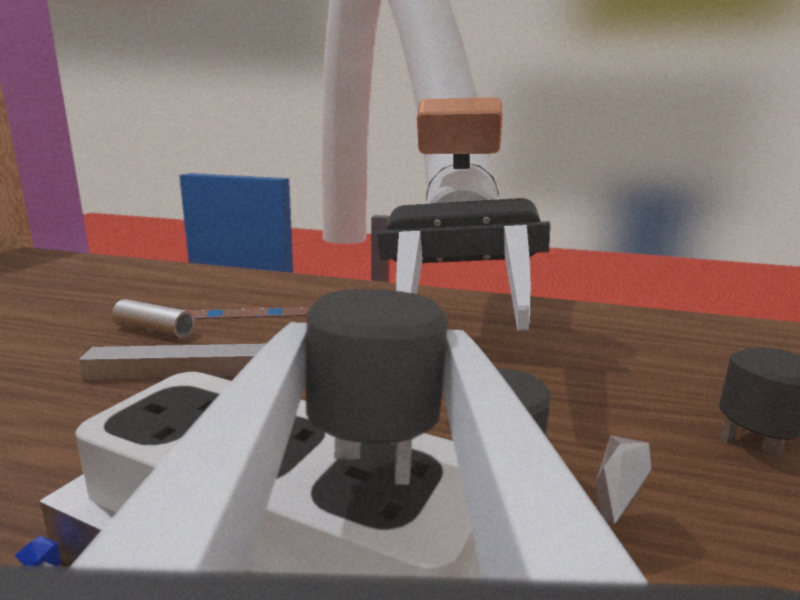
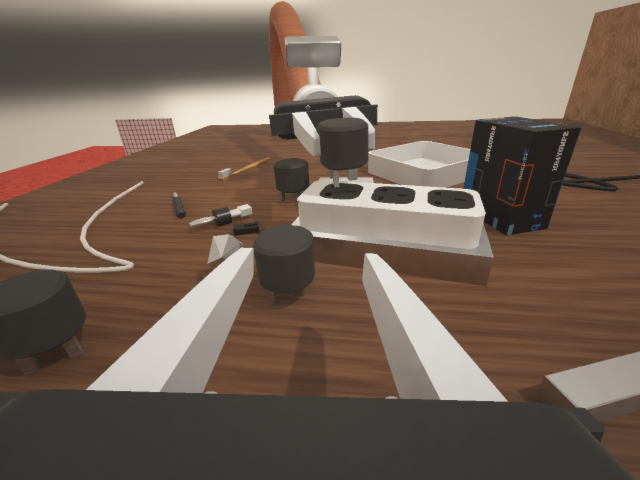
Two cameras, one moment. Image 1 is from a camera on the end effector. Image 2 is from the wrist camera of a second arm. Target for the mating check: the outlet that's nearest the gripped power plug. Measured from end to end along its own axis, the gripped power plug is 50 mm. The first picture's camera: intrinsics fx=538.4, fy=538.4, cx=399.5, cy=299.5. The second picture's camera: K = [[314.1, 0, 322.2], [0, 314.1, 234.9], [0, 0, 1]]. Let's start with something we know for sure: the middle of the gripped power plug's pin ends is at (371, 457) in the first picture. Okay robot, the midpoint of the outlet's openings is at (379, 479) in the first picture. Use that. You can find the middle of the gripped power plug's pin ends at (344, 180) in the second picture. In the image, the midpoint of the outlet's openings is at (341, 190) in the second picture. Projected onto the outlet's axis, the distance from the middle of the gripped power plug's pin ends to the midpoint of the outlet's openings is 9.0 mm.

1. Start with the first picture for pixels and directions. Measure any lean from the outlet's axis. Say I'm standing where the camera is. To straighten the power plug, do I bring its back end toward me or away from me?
Toward
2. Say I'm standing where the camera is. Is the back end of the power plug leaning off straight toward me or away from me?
Away
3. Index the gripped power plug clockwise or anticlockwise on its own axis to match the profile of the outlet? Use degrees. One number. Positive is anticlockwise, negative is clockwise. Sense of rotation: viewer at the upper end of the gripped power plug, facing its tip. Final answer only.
-26
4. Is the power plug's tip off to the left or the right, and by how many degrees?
The left, 2°
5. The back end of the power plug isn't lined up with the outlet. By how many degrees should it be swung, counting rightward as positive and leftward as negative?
-2°
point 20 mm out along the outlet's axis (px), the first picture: (379, 425)
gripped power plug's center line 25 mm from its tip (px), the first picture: (374, 385)
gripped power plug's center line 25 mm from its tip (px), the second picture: (343, 152)
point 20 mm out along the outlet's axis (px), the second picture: (341, 169)
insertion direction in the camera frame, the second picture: [0.04, 0.88, 0.47]
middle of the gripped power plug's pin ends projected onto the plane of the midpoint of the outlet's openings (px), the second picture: (344, 190)
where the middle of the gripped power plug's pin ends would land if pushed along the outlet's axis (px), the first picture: (370, 481)
